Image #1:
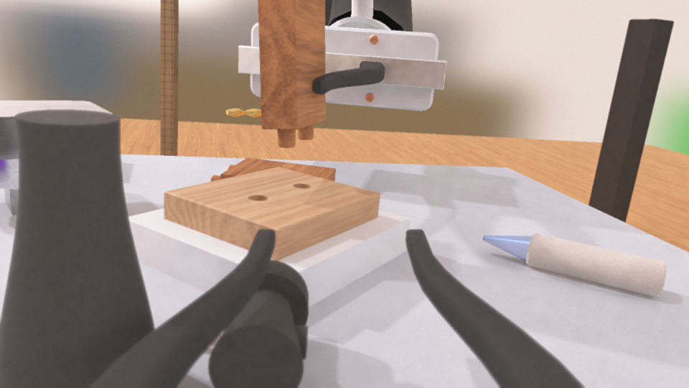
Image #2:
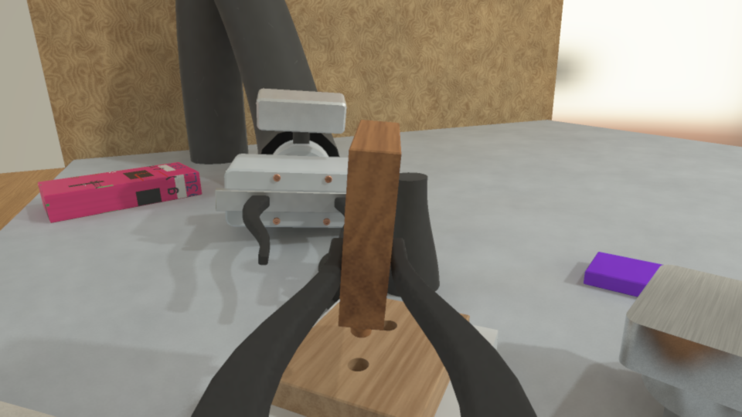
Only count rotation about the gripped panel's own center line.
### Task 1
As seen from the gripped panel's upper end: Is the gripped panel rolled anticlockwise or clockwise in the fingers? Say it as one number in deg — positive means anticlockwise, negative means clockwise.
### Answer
-3
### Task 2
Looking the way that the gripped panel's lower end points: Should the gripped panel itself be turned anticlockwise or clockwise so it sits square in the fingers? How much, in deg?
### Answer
anticlockwise, 3°
